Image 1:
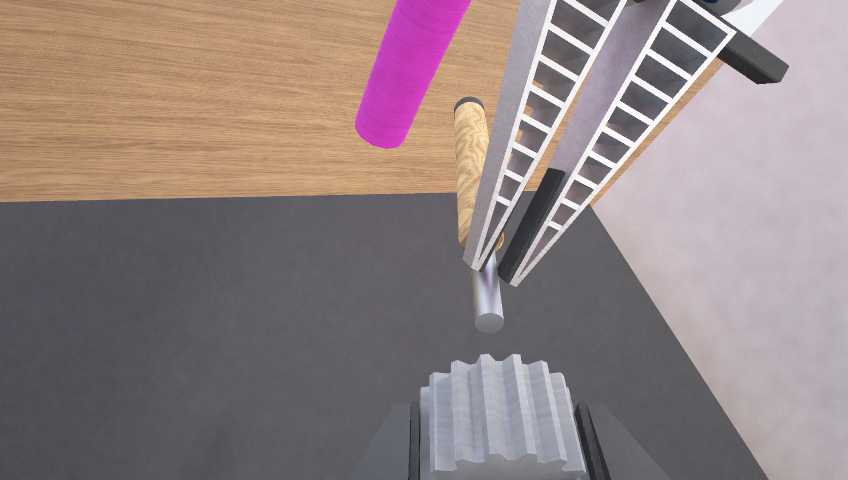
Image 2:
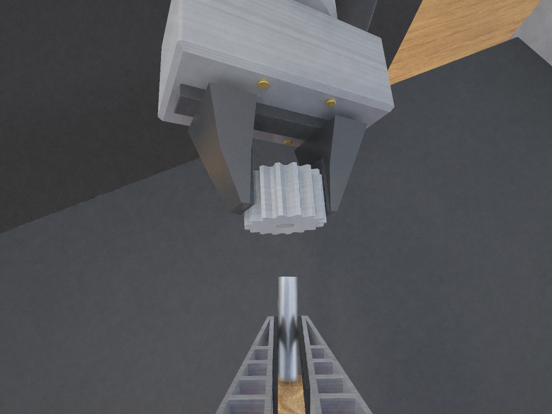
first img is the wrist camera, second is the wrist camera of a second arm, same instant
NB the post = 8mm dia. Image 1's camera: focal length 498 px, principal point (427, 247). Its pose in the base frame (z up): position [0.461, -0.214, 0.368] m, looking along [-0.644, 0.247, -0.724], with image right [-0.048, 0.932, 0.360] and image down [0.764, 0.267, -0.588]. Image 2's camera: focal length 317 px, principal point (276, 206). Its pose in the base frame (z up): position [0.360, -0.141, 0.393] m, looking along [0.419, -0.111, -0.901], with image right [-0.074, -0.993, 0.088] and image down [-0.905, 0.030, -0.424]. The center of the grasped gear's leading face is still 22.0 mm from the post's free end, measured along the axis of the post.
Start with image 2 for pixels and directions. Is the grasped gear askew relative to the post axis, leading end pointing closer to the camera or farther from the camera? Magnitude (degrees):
3° closer

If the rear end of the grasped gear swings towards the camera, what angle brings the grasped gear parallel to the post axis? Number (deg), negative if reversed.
3

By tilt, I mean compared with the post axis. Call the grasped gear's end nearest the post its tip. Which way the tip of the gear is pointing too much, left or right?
It points too much to the right.

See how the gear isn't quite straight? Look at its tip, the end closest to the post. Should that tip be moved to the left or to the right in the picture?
Left

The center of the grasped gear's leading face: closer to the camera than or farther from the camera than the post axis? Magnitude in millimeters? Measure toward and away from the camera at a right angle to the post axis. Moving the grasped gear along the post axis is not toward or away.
2.8 mm farther

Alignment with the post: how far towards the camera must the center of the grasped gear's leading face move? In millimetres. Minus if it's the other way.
2.8

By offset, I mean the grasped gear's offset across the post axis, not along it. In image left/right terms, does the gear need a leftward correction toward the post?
No
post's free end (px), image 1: (489, 323)
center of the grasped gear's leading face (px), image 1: (493, 397)
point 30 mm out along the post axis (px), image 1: (498, 419)
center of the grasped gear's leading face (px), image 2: (285, 225)
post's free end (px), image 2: (287, 276)
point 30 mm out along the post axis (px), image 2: (287, 206)
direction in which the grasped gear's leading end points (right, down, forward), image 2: [0.06, 0.96, -0.29]
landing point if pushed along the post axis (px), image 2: (285, 276)
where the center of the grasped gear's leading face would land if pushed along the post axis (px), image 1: (487, 330)

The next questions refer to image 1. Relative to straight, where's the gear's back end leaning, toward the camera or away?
It's leaning away from the camera.
